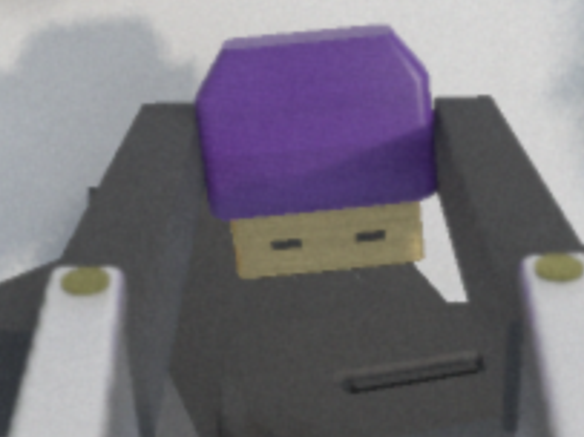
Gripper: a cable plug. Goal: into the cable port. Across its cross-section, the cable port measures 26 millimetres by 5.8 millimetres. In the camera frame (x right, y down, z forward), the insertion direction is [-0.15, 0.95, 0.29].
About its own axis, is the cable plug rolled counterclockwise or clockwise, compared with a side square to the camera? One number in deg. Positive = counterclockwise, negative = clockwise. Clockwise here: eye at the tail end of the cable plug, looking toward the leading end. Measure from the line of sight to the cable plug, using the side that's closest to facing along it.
-2
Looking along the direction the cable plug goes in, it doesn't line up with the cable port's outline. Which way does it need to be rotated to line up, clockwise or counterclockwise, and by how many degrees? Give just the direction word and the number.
counterclockwise 21
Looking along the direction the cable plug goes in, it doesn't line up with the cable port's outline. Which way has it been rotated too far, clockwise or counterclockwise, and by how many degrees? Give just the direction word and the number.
clockwise 21
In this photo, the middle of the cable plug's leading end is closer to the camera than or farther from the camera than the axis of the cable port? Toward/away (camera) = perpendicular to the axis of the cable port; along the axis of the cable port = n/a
closer
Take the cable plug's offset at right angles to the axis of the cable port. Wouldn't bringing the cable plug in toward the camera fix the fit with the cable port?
No
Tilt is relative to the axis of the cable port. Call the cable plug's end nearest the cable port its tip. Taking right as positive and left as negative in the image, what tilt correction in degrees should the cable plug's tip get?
-13°
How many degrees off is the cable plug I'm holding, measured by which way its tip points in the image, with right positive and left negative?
13°
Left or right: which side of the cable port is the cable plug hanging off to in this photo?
left
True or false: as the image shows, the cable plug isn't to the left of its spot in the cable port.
False
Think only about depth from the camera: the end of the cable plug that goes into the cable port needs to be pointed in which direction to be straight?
Away from the camera
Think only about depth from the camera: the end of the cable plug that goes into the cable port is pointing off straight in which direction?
Toward the camera
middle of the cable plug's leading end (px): (331, 263)
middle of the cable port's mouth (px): (417, 371)
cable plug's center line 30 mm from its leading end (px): (308, 50)
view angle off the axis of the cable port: 56 degrees
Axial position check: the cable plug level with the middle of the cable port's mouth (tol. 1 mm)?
no
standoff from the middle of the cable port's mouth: 19.1 mm
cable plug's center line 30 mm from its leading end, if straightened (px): (359, 59)
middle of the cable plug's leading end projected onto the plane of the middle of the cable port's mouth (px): (317, 375)
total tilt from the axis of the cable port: 15 degrees
